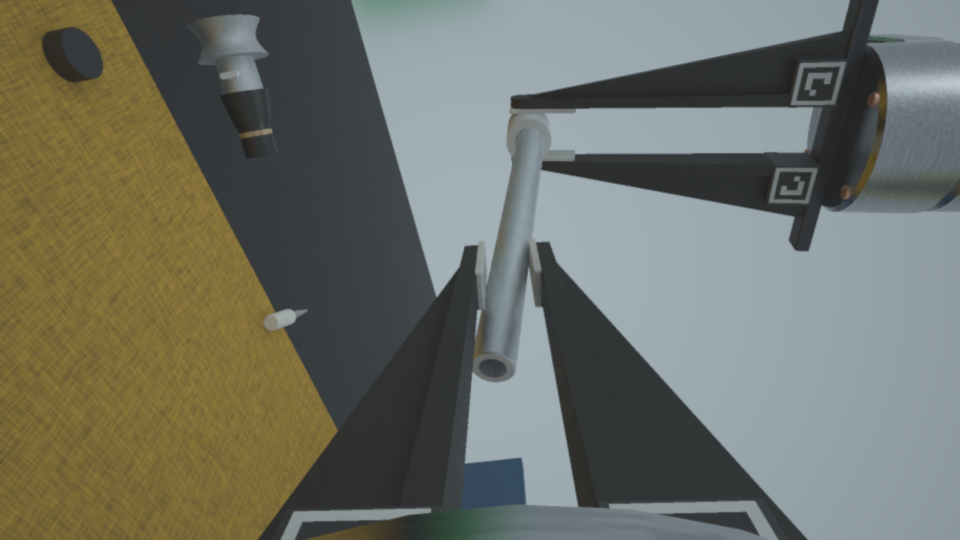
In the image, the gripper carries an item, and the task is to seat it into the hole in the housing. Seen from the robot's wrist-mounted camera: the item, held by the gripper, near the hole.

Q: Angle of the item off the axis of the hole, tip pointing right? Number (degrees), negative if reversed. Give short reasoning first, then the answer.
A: Tip at (531, 140)
50 mm back along its center line: (519, 206)
If it were straight, that would be at (532, 184)
The difference has a component of 13.4 px left
At about 3.0 px/mm, that's 13.4 / 3.0 = 4.5 mm
Its back end leans asin(4.5 / 50) = 5° that way, so its tip points right
So: 5
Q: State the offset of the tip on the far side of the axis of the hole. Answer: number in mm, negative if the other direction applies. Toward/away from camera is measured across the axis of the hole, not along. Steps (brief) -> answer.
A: Tip at (531, 140), hole at (528, 141)
Gap along the axis ≈ 4.1 mm
Pushed straight in, it lands at (530, 137)
Its miss has a component of 3.8 px to the near side
Scale that way ≈ 2.36 px/mm
Offset = 3.8 / 2.36 = 1.6 mm
So: -1.6
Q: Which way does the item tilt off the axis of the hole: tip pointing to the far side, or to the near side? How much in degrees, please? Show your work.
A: Tip at (531, 140)
50 mm back along its center line: (519, 206)
If it were straight, that would be at (532, 184)
The difference has a component of 22.4 px to the far side
At about 2.8 px/mm, that's 22.4 / 2.8 = 8.0 mm
Its back end leans asin(8.0 / 50) = 9° that way, so its tip points to the near side
So: Near side, 9°
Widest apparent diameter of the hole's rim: 27 px
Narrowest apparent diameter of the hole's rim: 26 px
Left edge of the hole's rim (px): (515, 142)
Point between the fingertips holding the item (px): (507, 255)
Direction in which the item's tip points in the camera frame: [0.15, -0.63, 0.76]
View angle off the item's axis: 26°
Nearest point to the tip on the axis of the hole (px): (528, 144)
